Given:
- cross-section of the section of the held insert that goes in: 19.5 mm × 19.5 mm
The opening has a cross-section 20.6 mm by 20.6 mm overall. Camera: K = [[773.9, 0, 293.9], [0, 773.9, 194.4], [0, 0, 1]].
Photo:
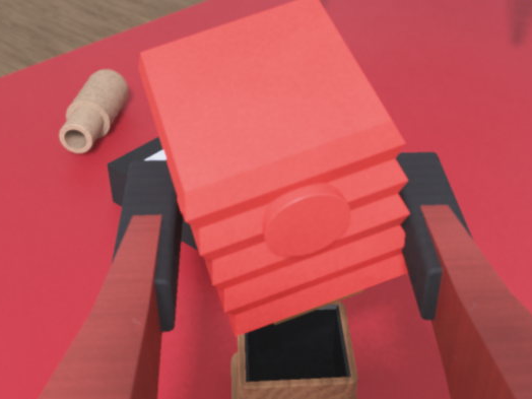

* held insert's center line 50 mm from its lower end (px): (262, 105)
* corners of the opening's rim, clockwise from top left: (246, 310), (335, 306), (347, 374), (249, 379)
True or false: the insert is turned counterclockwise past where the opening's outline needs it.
True
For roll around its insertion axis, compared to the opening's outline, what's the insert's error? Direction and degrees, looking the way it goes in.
Counterclockwise 13°
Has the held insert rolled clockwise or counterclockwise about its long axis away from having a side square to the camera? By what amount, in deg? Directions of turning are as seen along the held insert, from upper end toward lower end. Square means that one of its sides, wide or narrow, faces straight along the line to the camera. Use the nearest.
counterclockwise, 7°
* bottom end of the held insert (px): (304, 273)
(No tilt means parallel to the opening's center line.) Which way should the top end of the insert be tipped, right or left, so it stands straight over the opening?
It should be tipped right.
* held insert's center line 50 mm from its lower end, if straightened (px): (309, 56)
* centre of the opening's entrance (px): (294, 341)
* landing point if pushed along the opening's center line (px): (303, 329)
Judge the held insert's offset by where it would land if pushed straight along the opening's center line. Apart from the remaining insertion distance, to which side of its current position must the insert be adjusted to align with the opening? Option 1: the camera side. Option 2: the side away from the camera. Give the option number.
1
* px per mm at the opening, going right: 4.5
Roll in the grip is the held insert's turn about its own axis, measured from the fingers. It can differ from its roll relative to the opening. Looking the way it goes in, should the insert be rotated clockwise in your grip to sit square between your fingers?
Yes
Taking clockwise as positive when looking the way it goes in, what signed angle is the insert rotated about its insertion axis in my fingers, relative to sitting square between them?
-15°
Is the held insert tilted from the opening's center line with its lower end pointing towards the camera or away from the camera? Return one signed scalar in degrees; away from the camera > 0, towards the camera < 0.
16
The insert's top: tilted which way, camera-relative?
Toward the camera.
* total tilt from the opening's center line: 18°
